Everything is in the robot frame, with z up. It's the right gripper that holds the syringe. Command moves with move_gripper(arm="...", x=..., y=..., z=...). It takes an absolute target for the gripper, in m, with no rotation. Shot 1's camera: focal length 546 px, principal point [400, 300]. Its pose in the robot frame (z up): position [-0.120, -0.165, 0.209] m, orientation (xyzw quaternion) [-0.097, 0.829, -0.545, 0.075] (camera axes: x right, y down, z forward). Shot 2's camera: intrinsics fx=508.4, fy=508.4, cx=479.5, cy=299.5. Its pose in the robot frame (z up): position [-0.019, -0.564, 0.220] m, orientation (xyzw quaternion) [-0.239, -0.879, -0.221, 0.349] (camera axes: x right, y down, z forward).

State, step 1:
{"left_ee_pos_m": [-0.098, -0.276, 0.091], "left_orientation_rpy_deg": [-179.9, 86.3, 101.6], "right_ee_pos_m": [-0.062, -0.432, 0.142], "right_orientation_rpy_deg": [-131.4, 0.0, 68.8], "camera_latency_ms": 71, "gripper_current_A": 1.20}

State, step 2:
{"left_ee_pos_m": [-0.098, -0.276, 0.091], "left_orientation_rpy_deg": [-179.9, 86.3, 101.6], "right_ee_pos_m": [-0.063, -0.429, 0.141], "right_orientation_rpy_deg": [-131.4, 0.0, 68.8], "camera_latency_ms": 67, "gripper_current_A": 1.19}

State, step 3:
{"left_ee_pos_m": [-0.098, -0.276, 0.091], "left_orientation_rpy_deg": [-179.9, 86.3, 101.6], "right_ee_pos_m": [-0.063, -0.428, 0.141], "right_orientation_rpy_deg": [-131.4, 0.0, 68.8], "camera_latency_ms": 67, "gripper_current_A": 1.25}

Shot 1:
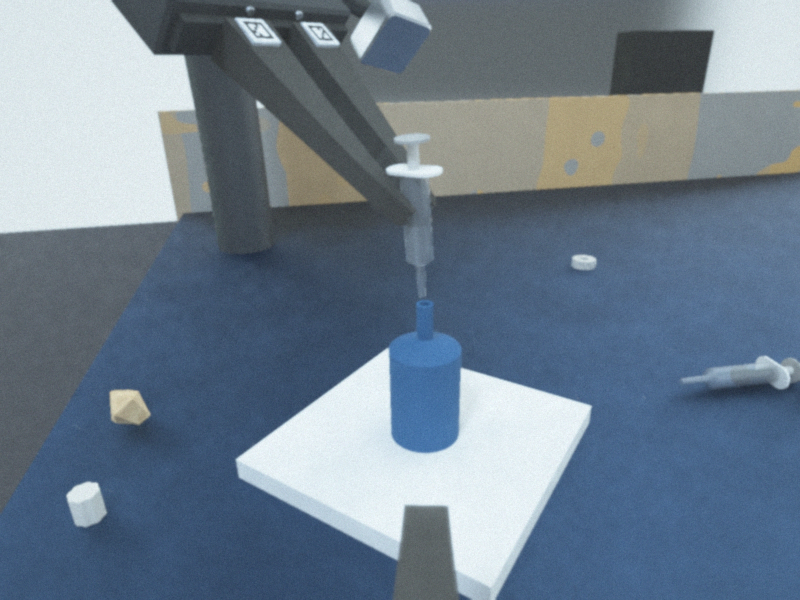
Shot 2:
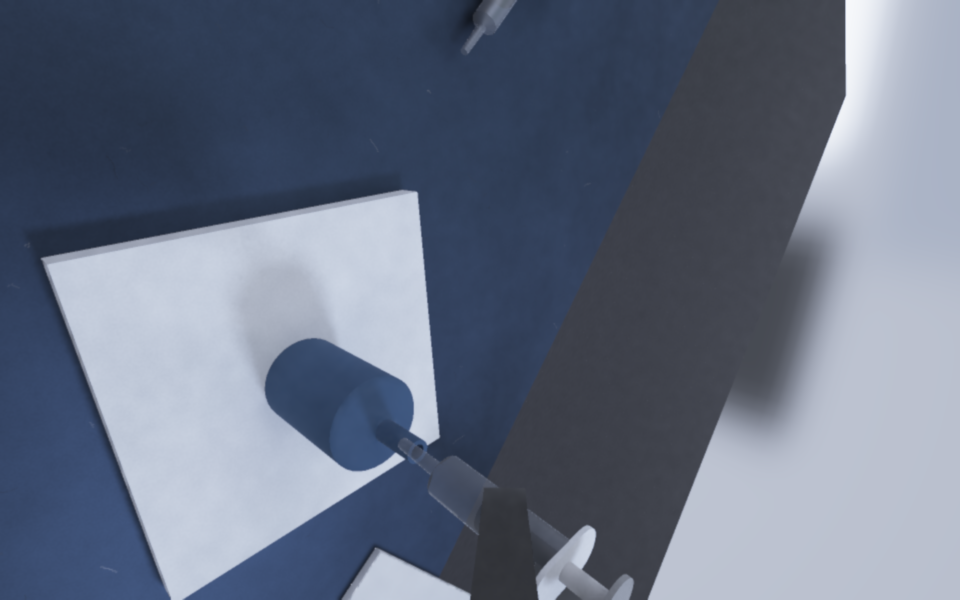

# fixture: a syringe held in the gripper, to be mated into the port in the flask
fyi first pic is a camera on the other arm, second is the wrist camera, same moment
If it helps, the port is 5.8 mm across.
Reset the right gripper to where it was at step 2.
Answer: move_gripper(arm="right", x=-0.063, y=-0.429, z=0.141)
